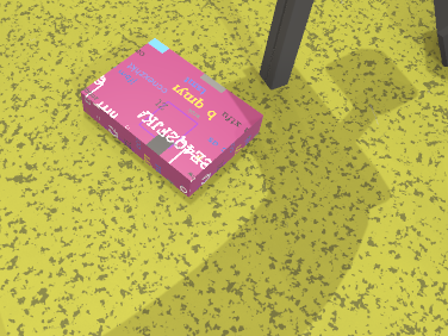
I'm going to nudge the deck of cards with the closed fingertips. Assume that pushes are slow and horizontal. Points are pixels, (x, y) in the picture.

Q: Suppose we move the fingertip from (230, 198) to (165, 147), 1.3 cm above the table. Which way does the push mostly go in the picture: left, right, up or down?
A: left

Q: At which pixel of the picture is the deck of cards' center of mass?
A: (170, 113)

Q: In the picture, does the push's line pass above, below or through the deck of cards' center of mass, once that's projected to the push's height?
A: Below it

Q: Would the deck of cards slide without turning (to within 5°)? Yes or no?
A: No
